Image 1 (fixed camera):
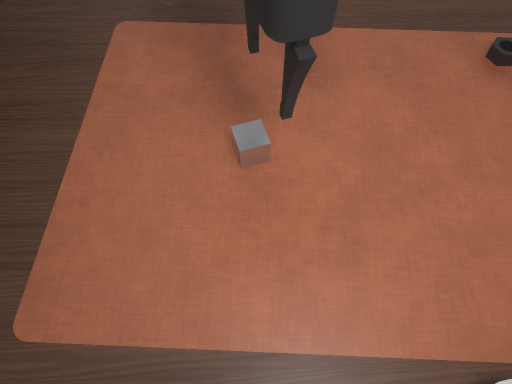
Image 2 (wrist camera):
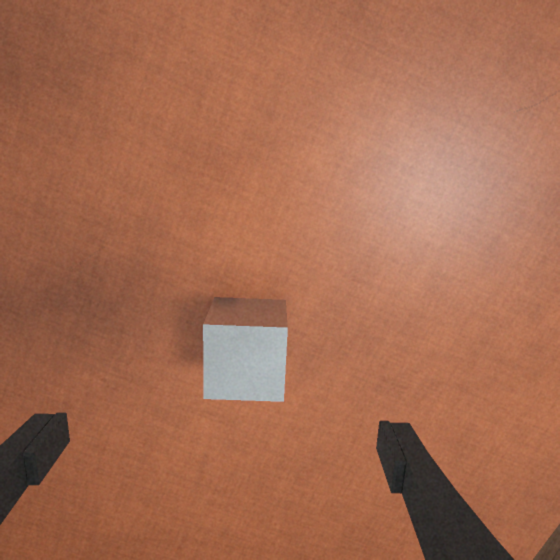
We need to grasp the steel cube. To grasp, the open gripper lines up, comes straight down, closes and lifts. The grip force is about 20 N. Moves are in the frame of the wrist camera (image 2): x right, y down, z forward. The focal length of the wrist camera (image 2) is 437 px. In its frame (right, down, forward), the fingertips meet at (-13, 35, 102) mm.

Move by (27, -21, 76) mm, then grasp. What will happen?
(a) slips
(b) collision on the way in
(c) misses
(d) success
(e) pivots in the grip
b

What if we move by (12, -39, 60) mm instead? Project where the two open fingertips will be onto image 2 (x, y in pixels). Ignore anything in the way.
(180, 268) and (374, 274)

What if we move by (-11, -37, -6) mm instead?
(6, 268) and (334, 279)

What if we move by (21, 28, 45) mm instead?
(197, 464) and (410, 469)

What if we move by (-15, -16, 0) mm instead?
(6, 357) and (315, 366)
